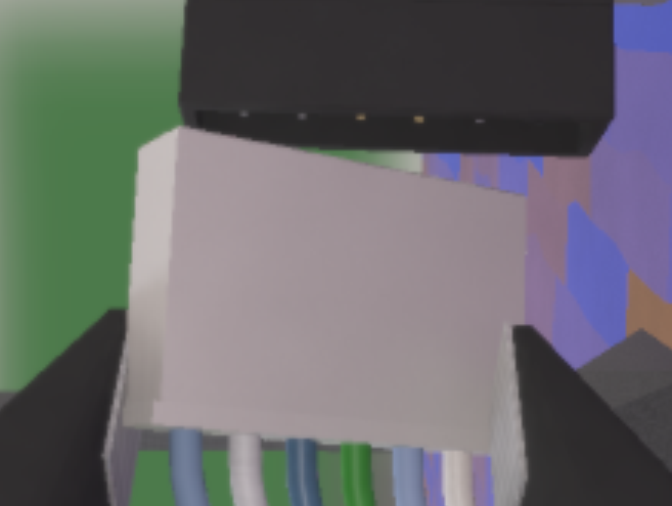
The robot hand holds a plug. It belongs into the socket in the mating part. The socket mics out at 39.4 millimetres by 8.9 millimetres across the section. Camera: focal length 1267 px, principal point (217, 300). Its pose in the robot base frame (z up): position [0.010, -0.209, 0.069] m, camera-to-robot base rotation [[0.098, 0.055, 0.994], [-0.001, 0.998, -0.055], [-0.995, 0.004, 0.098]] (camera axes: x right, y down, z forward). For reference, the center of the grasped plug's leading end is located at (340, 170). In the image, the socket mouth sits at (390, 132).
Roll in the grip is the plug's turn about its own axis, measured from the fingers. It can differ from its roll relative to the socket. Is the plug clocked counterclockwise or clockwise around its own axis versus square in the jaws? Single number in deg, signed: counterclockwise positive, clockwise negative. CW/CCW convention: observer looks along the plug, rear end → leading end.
-31

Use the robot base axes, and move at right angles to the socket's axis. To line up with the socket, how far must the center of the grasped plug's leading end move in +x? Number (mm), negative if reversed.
5.3

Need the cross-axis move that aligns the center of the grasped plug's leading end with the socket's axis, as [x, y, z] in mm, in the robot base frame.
[5.3, 1.1, -4.8]

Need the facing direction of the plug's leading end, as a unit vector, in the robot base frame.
[0.10, -0.99, -0.04]

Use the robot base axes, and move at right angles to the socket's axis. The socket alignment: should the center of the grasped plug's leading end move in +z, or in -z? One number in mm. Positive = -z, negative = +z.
4.8

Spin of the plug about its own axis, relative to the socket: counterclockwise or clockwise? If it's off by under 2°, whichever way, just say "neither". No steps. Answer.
Clockwise

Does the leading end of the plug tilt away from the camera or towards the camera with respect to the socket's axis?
Towards

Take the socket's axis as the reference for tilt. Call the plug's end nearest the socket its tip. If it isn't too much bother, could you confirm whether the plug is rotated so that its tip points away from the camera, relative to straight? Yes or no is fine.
No

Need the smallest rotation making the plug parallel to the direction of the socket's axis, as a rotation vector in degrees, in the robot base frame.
[0, 0, 4]

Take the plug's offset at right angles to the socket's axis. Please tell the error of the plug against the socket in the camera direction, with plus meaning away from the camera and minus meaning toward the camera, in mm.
-5.4 mm

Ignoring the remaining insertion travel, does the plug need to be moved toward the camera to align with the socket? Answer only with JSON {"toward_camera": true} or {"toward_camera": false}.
{"toward_camera": false}
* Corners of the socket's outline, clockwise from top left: (193, 110), (596, 122), (577, 153), (201, 141)
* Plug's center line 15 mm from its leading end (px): (334, 323)
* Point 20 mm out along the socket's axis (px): (384, 324)
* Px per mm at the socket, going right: 9.9
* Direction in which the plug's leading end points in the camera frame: [0.06, -0.99, 0.15]
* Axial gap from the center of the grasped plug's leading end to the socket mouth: 6.1 mm
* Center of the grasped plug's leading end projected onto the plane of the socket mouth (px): (342, 111)
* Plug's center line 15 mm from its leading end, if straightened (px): (334, 321)
